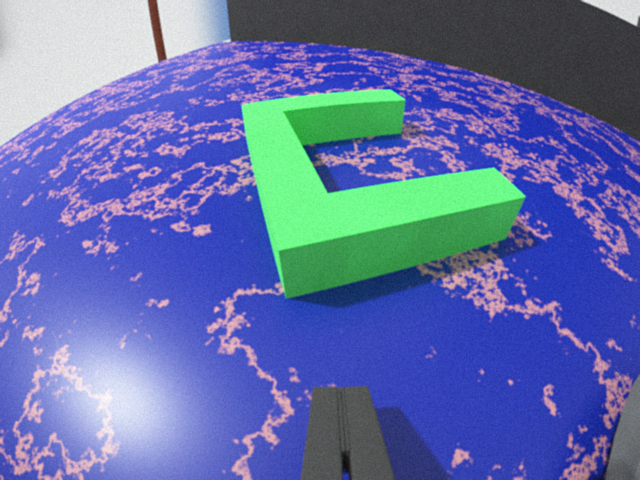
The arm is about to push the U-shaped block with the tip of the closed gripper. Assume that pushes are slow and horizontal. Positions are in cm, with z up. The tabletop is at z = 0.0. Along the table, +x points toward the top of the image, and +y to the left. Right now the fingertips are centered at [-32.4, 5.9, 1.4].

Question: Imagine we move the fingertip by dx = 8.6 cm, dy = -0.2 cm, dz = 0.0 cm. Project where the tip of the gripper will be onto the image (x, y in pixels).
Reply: [337, 223]

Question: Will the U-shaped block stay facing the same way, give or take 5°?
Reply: Yes

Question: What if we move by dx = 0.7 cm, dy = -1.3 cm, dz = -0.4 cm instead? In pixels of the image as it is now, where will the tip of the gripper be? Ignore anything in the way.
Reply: [375, 382]

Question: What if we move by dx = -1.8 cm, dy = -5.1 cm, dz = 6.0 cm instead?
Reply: [610, 351]
